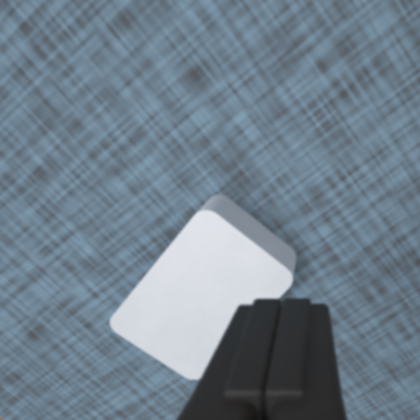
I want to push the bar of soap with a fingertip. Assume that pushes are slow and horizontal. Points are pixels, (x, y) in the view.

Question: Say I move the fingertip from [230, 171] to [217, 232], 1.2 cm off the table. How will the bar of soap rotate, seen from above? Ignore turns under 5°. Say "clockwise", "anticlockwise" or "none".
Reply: none
